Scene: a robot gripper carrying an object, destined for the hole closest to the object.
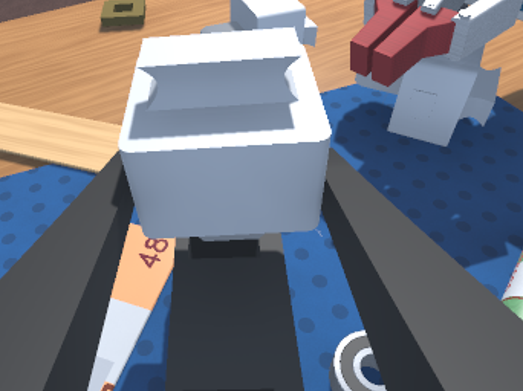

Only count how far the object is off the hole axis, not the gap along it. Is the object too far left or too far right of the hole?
right
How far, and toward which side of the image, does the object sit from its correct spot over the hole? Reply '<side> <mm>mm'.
right 3mm
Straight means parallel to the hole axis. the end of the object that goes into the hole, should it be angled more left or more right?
left
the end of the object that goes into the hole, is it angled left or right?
right
